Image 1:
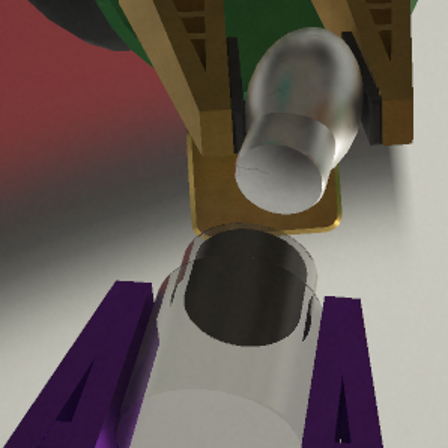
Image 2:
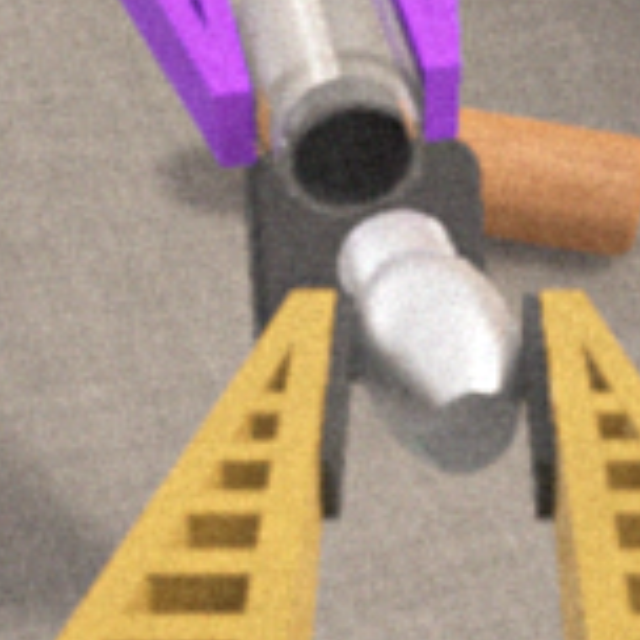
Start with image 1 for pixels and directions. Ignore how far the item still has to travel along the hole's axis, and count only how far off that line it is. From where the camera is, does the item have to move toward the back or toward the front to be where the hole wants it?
back
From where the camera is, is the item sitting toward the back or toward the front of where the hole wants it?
front
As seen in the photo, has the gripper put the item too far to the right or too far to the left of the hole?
It has put it too far to the right.
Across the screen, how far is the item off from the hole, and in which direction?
0.9 mm to the right
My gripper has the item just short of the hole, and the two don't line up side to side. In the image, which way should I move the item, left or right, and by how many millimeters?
Left, 0.9 mm
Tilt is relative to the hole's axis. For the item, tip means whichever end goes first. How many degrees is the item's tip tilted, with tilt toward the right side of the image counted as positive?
-4°
